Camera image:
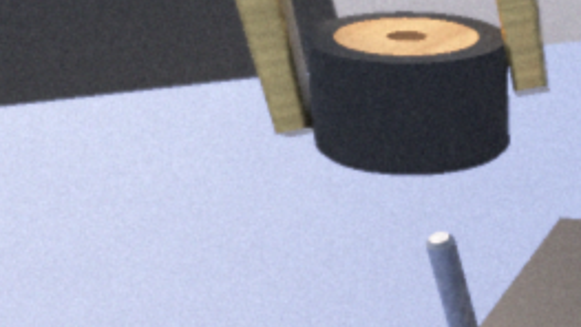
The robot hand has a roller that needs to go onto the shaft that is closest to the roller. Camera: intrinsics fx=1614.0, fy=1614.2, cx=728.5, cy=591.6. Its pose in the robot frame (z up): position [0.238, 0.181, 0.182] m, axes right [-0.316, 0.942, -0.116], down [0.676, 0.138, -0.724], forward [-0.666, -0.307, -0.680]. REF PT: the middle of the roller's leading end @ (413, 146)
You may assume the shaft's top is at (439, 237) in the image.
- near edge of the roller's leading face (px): (424, 177)

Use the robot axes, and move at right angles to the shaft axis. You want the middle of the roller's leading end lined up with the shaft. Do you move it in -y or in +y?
+y

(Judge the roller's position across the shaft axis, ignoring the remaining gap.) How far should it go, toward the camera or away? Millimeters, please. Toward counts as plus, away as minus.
+3.6 mm

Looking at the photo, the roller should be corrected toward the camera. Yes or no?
Yes

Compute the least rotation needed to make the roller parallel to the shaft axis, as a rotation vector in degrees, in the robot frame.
[5, 13, 0]
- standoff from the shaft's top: 13.5 mm

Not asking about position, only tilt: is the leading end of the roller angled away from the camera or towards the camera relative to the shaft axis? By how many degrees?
towards, 8°

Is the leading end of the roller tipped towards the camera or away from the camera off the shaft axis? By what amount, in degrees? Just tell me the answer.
towards, 8°
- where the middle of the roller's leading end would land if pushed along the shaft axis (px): (435, 226)

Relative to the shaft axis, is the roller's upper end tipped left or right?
right

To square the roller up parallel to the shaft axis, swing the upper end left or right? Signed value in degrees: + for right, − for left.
-12

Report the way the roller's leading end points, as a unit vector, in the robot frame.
[0.22, -0.09, -0.97]
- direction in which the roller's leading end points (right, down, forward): [-0.05, 0.84, 0.54]
